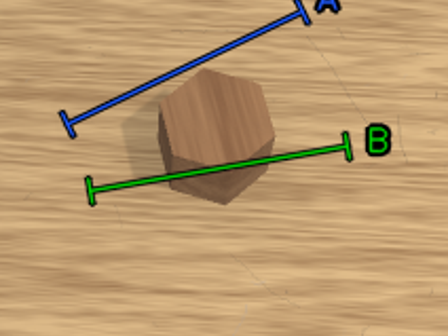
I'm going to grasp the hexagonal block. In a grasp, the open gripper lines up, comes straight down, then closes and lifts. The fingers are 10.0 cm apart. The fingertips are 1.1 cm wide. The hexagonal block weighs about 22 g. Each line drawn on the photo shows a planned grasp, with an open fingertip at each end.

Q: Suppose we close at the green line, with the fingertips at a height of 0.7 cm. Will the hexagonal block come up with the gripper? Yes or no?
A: Yes
